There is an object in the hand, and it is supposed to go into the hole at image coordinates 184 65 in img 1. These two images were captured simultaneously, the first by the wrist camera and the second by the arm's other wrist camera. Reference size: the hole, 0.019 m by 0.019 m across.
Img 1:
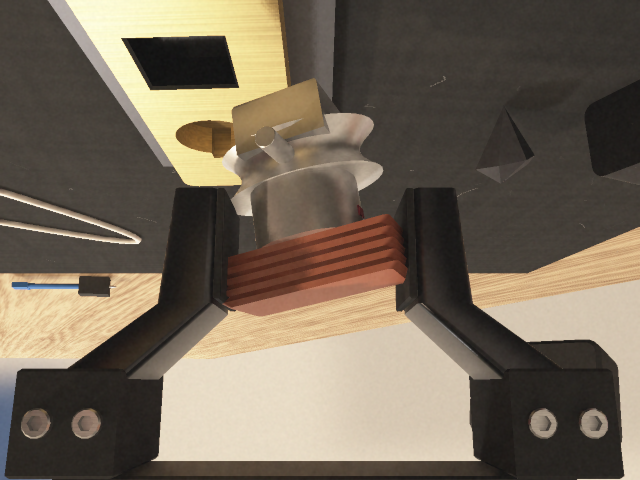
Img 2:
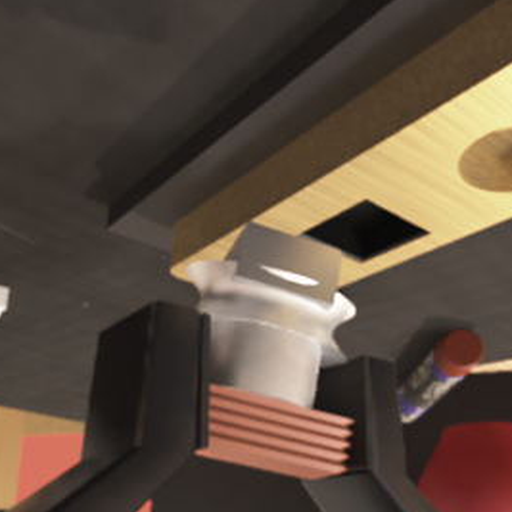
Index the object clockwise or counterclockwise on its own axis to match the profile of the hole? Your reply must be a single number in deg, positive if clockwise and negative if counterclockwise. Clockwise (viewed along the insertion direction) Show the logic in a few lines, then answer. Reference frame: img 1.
Across its tip, its midline runs from [253, 125] to [329, 98]
Matched to the hole, that would run from [249, 118] to [332, 106]
So it's rolled about 21° counterclockwise
So: +21
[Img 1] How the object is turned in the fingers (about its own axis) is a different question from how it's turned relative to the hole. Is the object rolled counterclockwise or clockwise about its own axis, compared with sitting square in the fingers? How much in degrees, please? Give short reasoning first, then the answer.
Across its tip, its midline runs from [253, 125] to [329, 98]
Square in the fingers, that would run from [249, 117] to [332, 106]
So it's rolled about 21° counterclockwise
So: counterclockwise, 21°
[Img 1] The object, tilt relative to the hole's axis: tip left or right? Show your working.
Tip at [291, 112]
30 mm back along its center line: [312, 248]
If it were straight, that would be at [293, 253]
The difference has a component of 17.4 px right
At about 5.17 px/mm, that's 17.4 / 5.17 = 3.4 mm
Its back end leans asin(3.4 / 30) = 7° that way, so its tip points left
So: left
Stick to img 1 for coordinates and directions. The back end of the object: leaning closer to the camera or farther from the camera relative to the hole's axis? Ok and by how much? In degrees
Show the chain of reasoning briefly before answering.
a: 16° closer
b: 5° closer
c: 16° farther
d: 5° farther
Tip at [291, 112]
30 mm back along its center line: [312, 248]
If it were straight, that would be at [293, 253]
The difference has a component of 3.3 px closer to the camera
At about 1.37 px/mm, that's 3.3 / 1.37 = 2.4 mm
Its back end leans asin(2.4 / 30) = 5° that way, so its tip points farther from the camera
So: b
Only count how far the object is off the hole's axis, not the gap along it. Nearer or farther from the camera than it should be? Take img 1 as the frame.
nearer
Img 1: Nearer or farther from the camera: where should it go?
farther
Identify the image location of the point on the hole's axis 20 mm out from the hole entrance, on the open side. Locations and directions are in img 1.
[182, 152]
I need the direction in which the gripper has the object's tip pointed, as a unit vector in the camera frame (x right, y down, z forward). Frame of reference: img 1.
[-0.15, -0.94, 0.31]
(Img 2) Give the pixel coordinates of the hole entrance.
[363, 234]
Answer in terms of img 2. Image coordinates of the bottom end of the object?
[279, 255]
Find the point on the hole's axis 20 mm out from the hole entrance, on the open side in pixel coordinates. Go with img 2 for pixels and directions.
[363, 323]
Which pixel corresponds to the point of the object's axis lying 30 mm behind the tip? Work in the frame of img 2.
[251, 407]
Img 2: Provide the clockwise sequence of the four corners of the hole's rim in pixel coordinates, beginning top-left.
[300, 235], [365, 201], [428, 233], [361, 262]
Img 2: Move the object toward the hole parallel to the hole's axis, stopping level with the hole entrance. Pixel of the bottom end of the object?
[280, 197]
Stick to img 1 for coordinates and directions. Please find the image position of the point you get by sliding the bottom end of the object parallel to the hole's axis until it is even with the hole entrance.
[290, 60]
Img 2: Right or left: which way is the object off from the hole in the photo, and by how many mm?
Left, 16.7 mm
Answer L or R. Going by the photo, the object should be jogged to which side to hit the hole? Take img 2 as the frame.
R
